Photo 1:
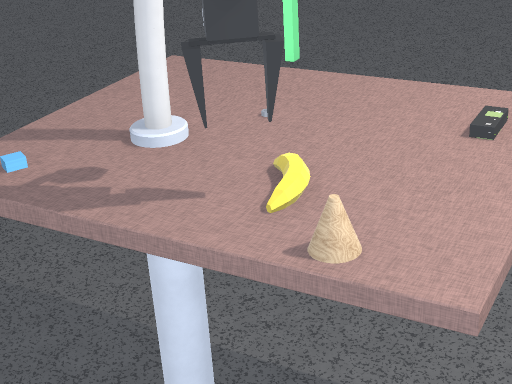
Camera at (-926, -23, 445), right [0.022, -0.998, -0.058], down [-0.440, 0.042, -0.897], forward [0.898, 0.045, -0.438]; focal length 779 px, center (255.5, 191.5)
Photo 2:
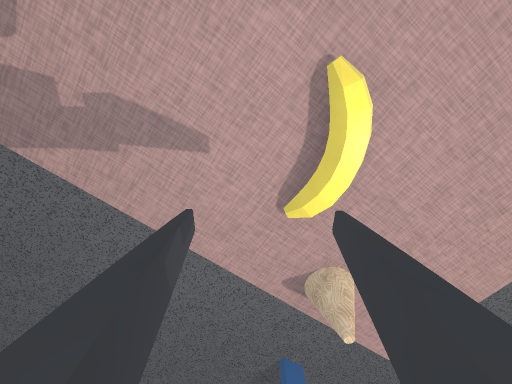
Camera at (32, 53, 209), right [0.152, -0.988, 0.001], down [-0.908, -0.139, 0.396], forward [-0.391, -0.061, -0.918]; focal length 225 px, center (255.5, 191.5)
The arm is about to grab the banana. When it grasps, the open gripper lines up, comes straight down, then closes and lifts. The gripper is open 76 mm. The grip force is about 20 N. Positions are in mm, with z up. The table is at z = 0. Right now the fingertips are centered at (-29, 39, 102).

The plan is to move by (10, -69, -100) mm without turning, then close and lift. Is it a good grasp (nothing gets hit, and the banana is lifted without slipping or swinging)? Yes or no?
Yes

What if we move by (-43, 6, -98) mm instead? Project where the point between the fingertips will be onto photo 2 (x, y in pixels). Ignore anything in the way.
(247, 206)

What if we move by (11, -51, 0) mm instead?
(359, 215)

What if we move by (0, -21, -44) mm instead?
(290, 193)

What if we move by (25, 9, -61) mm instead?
(255, 148)

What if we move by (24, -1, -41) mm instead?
(269, 158)

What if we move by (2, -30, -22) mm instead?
(309, 205)

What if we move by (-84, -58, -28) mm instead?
(314, 300)

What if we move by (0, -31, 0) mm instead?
(319, 227)
